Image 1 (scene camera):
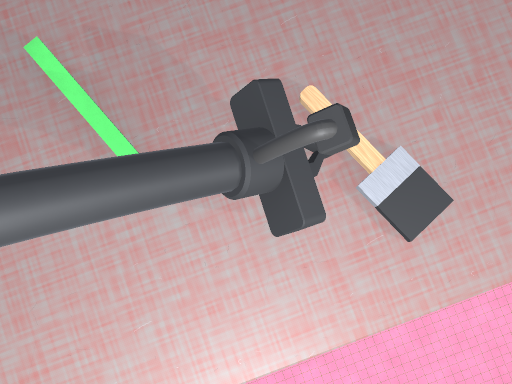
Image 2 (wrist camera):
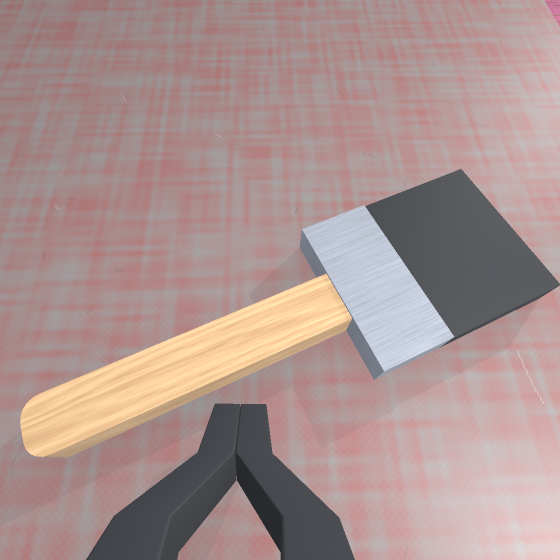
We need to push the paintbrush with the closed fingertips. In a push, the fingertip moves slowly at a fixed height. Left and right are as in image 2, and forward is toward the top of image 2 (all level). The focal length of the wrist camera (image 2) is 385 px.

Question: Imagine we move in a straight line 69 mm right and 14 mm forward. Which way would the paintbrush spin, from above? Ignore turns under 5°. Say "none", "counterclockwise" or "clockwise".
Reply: none

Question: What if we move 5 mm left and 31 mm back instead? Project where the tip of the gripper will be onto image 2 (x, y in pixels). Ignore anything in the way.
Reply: (216, 541)
